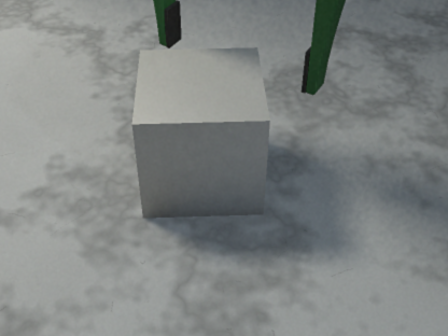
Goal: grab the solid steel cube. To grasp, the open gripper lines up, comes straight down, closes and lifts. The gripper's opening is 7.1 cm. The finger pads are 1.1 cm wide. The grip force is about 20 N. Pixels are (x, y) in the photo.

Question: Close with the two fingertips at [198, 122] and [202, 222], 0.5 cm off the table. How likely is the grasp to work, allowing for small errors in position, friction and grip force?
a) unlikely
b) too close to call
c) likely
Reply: c
